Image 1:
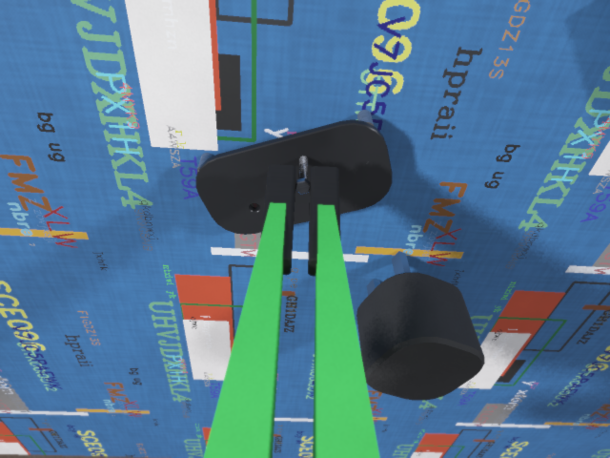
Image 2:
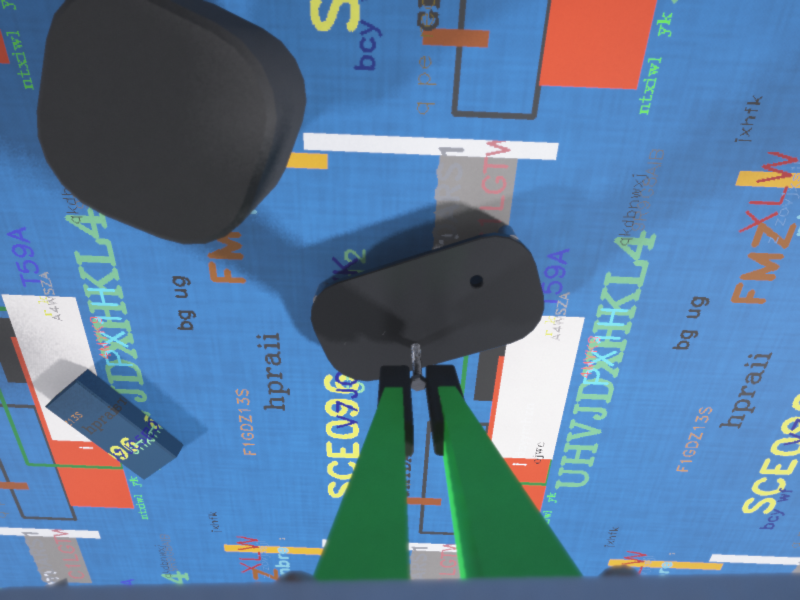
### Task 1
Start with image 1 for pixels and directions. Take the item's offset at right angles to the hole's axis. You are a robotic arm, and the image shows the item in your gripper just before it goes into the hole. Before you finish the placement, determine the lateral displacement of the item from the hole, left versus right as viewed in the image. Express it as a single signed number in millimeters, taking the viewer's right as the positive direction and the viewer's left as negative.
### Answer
+17.3 mm
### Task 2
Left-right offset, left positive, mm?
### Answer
-17.3 mm
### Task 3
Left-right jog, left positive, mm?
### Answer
17.3 mm
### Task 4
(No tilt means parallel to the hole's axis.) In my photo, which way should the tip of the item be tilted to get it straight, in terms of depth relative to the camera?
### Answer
Toward the camera
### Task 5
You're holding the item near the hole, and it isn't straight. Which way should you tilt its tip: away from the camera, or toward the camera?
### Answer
toward
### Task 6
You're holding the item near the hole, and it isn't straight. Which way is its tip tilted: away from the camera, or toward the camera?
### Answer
away
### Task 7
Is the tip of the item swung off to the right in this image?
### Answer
Yes.
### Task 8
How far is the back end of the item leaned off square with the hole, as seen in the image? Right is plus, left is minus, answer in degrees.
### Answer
-2°
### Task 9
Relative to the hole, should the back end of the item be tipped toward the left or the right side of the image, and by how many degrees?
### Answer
Toward the right side, 2 degrees
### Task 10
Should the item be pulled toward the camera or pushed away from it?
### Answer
pushed
